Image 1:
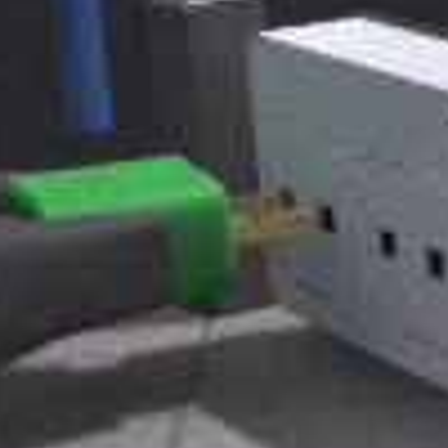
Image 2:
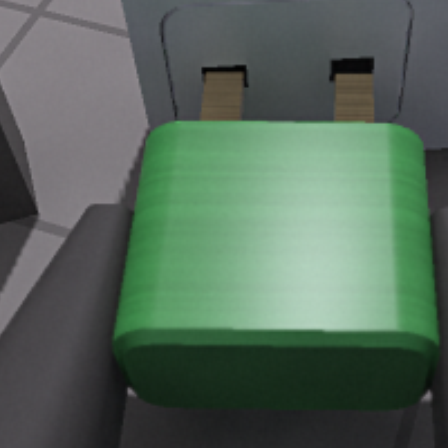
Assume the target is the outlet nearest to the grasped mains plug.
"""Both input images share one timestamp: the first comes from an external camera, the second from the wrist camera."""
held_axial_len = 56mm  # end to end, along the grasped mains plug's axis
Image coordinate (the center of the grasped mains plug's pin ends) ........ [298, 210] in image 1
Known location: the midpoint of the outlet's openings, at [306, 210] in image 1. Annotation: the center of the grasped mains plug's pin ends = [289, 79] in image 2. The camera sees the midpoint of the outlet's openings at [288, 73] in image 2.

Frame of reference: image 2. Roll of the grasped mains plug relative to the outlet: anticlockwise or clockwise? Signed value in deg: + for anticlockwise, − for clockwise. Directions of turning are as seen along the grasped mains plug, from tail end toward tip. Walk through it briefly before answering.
Across its tip, its midline runs from [207, 78] to [371, 80]
Matched to the outlet, that would run from [207, 78] to [371, 80]
So it's rolled about 0°
=> 0
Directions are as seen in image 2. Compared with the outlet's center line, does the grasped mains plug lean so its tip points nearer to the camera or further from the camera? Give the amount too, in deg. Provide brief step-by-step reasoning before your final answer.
If it were straight, the grasped mains plug would be seen about 46° from end-on
It's seen about 46° from end-on
Its tail end leans 46 - 46 = 0°
=> 0°
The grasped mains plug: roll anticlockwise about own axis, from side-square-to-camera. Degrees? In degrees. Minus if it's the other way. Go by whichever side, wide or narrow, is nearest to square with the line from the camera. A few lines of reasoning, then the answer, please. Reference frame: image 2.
Across its tip, its midline runs from [207, 78] to [371, 80]
Square to the camera, that would run from [206, 75] to [371, 83]
So it's rolled about 3° anticlockwise
=> 3
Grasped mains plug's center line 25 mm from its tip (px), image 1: [176, 227]
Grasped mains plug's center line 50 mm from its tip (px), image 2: [278, 340]
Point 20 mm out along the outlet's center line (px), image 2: [298, 163]
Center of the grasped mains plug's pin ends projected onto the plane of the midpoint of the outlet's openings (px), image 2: [288, 72]
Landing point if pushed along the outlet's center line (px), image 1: [306, 209]
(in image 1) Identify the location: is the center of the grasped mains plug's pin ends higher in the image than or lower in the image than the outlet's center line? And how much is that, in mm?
Higher, 0.2 mm
